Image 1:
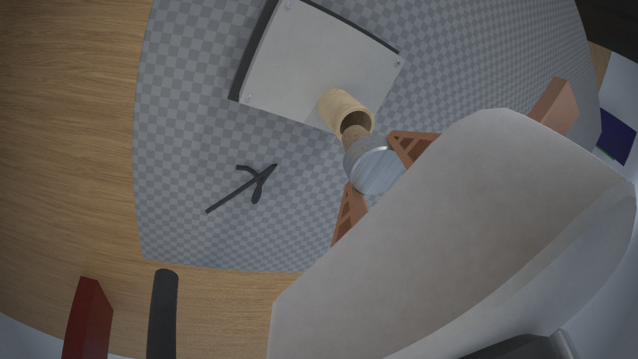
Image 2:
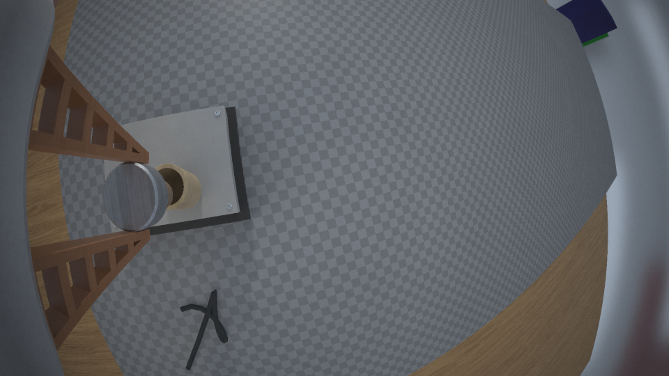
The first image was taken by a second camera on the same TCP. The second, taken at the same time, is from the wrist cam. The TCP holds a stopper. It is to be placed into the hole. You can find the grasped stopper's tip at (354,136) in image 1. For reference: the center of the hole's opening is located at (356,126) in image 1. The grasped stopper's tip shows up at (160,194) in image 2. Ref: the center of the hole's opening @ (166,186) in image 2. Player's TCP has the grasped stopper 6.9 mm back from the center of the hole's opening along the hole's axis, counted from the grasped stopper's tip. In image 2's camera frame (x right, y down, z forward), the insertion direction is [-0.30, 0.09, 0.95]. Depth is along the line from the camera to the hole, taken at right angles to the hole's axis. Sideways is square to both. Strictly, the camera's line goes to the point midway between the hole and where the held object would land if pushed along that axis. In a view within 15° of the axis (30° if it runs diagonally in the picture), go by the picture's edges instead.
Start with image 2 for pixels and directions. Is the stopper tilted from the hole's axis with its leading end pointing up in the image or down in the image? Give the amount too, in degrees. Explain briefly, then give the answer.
Leading end at (160,194)
30 mm back along its center line: (134,196)
If it were straight, that would be at (136,192)
The difference has a component of 4.5 px down in the image
At about 2.42 px/mm, that's 4.5 / 2.42 = 1.9 mm
Its rear end leans asin(1.9 / 30) = 4° that way, so its leading end points up in the image
Answer: Up, 4 deg
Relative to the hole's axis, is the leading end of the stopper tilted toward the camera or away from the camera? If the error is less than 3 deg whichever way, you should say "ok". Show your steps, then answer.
Leading end at (160,194)
30 mm back along its center line: (134,196)
If it were straight, that would be at (136,192)
The difference has a component of 2.1 px away from the camera
At about 2.0 px/mm, that's 2.1 / 2.0 = 1.0 mm
Its rear end leans asin(1.0 / 30) = 2° that way, so its leading end points toward the camera
Answer: ok
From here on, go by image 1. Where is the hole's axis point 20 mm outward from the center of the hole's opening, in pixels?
(370,142)
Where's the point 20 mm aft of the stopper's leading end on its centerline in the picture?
(366,155)
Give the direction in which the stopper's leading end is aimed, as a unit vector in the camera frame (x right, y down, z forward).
[-0.21, -0.58, 0.79]
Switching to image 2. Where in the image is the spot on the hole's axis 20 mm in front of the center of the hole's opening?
(153,184)
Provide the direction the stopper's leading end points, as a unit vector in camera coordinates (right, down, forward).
[-0.26, 0.03, 0.97]
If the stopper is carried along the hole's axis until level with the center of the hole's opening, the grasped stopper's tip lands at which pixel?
(164,195)
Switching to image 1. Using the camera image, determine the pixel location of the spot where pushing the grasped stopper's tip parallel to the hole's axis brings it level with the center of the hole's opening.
(349,131)
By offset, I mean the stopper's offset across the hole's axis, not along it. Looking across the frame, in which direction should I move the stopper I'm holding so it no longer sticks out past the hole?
To the right.
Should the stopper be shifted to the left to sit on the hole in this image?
No
